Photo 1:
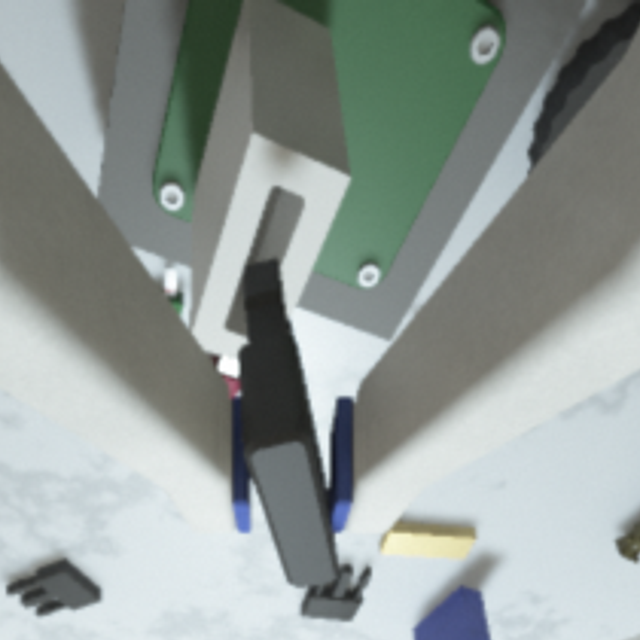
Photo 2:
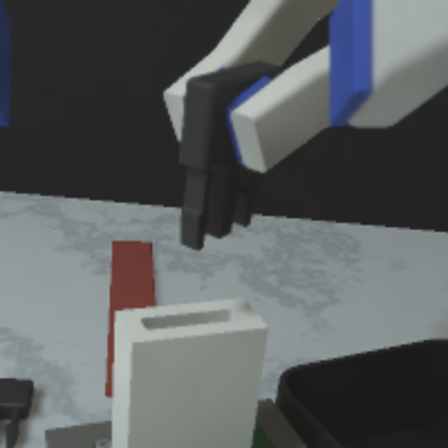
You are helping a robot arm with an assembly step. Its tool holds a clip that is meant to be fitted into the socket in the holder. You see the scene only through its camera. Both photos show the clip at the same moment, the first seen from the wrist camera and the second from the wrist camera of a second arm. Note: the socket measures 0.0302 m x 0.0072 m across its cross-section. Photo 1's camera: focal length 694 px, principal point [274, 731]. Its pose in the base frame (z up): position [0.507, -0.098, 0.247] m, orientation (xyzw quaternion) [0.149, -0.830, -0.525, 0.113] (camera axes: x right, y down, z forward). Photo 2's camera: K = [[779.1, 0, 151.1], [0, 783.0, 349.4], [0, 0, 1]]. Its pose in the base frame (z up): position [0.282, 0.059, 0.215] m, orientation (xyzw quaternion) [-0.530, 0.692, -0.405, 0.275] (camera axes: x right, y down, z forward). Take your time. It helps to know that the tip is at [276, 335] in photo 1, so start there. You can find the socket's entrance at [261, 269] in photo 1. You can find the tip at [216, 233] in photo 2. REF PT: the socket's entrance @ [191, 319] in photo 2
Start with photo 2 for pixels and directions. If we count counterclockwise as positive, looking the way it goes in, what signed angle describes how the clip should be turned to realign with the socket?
-34°
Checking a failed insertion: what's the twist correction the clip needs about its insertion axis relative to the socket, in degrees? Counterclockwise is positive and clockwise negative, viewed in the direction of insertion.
-34°
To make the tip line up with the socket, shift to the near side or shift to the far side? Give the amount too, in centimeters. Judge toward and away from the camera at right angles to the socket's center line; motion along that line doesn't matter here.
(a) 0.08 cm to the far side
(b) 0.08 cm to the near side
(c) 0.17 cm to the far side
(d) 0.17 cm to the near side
d
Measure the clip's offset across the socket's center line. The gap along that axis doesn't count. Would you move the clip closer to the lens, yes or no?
Yes
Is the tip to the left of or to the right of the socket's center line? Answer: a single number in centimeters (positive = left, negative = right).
-0.50
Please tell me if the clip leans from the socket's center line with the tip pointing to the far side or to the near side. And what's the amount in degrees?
far side, 1°
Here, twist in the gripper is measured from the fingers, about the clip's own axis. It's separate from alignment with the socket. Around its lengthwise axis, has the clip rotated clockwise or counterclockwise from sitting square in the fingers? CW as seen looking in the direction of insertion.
counterclockwise
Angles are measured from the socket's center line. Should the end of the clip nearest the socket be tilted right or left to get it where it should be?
right
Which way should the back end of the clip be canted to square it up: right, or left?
It should be canted left.
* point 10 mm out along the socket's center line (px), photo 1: [262, 300]
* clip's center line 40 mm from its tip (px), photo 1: [295, 503]
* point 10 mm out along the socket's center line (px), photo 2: [193, 289]
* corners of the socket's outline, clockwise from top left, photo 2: [139, 318], [233, 308], [242, 319], [146, 330]
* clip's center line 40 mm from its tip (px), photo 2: [235, 89]
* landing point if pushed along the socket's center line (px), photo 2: [207, 317]
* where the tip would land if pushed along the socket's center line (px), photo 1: [272, 244]
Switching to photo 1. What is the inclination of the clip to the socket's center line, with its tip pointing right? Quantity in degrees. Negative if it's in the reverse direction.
-2
